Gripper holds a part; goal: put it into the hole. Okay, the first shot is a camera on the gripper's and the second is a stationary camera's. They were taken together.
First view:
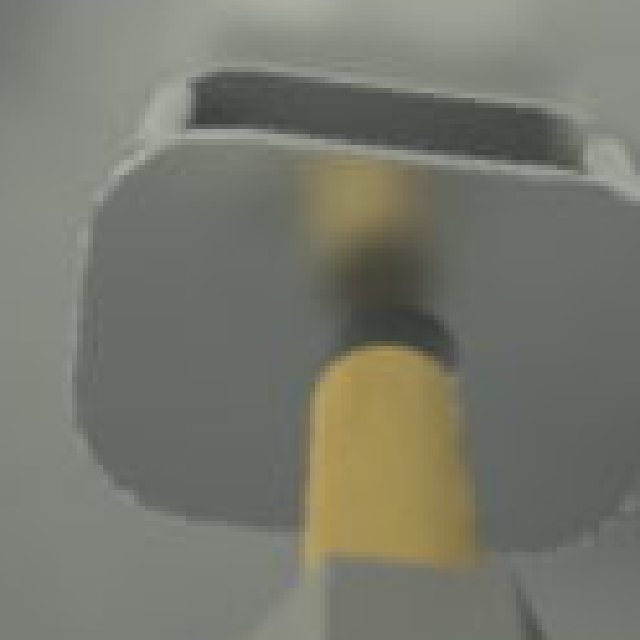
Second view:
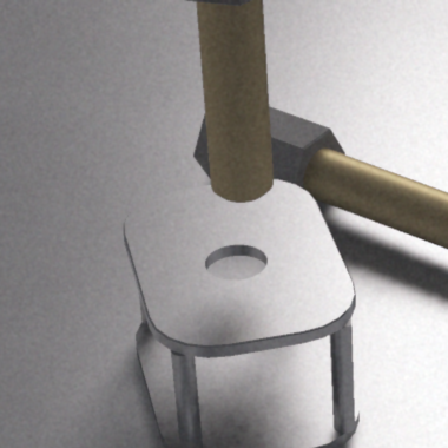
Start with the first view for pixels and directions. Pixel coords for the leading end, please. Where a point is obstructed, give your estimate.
[385, 404]

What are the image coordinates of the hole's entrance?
[393, 365]

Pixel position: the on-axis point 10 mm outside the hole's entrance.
[395, 401]

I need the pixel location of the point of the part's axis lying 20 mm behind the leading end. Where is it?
[389, 496]

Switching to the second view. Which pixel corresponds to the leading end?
[242, 189]

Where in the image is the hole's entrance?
[236, 262]

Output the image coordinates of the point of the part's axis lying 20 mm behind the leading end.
[237, 110]

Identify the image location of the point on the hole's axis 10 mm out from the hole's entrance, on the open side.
[233, 224]

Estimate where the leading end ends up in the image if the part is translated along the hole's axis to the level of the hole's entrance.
[247, 256]

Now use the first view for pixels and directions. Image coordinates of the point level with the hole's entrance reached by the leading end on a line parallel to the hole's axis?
[382, 339]

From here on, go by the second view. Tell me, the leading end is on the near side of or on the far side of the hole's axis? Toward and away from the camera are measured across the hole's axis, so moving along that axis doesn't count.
Far side
